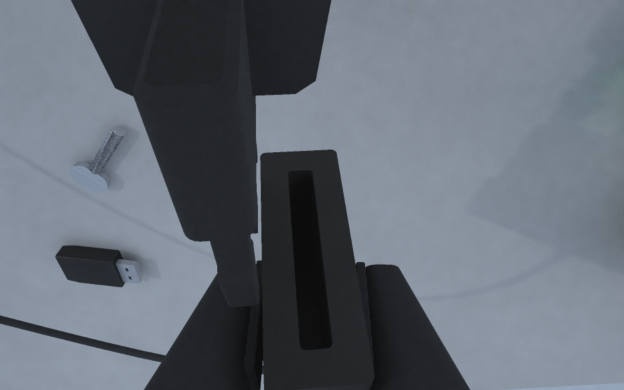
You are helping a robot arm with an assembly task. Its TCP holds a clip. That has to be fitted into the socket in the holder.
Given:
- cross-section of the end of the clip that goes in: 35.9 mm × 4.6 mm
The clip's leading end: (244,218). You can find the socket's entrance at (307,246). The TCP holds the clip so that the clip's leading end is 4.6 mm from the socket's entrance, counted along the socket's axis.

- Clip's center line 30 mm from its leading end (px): (219,69)
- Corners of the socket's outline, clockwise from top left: (287,171), (312,169), (333,347), (300,350)
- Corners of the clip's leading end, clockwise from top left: (233,152), (257,150), (259,305), (228,307)
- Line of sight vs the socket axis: 32°
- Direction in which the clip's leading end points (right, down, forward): [-0.02, 0.63, 0.78]
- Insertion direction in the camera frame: [-0.02, 0.63, 0.78]
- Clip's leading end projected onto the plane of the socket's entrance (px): (247,233)
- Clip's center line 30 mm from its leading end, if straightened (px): (219,69)
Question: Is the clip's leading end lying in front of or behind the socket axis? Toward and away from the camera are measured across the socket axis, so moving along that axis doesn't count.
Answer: Behind
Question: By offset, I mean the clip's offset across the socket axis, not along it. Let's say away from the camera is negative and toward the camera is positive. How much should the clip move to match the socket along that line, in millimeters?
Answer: +3.9 mm
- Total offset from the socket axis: 11.1 mm
